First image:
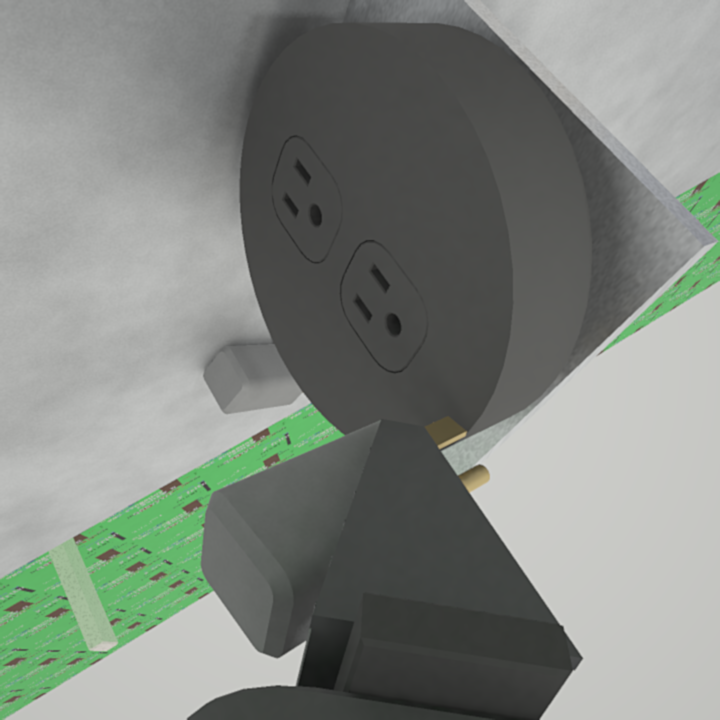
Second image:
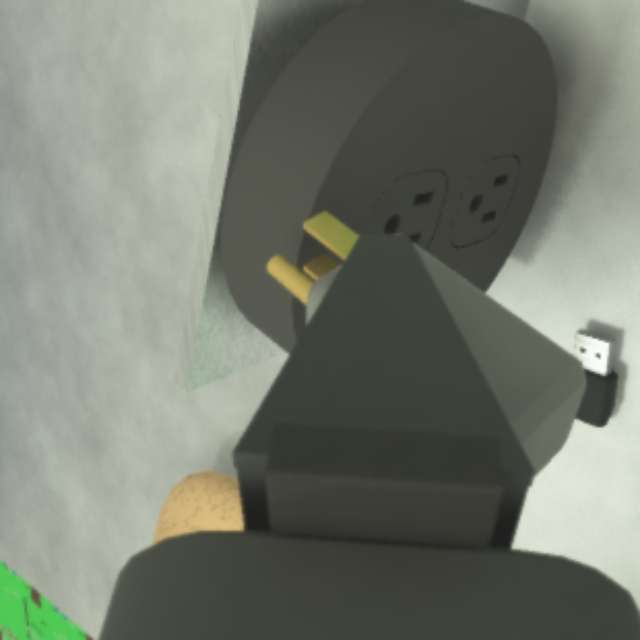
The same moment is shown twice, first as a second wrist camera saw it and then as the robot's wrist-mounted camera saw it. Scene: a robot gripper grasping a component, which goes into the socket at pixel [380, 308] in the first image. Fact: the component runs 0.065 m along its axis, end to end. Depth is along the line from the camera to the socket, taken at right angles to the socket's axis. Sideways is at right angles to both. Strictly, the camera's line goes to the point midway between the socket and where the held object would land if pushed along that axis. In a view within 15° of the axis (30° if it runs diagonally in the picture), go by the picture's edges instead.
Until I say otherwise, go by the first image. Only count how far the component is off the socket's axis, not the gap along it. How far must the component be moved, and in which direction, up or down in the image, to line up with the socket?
43.1 mm up
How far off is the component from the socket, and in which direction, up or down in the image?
43.1 mm down
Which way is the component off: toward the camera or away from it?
Toward the camera, 12.9 mm.
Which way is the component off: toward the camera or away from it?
Toward the camera, 12.9 mm.
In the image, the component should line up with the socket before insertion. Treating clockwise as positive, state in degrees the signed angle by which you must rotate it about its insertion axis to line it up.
+19°
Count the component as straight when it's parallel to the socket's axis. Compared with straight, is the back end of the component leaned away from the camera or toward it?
Toward the camera
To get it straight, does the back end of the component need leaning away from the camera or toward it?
Away from the camera
